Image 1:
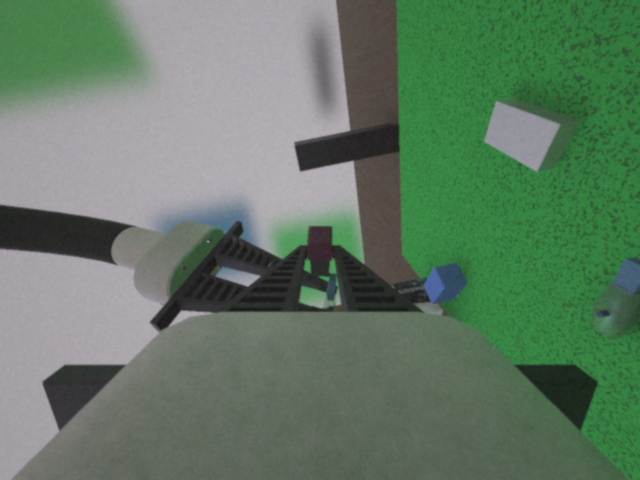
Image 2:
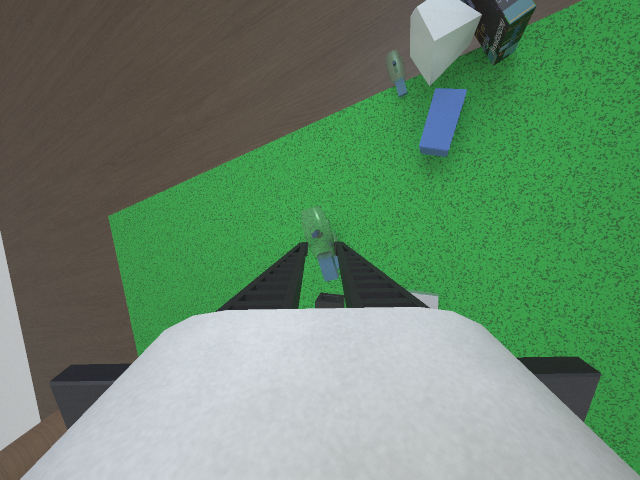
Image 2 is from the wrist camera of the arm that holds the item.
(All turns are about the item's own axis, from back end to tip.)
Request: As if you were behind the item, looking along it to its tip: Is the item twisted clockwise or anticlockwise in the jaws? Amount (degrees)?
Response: clockwise, 13 degrees
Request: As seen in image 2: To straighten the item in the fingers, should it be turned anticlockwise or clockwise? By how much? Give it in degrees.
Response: anticlockwise, 13 degrees
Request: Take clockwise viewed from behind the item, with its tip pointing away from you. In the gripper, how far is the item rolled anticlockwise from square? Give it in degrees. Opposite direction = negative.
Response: -13
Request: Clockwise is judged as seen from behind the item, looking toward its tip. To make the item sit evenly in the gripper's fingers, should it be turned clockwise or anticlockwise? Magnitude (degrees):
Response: anticlockwise, 13 degrees
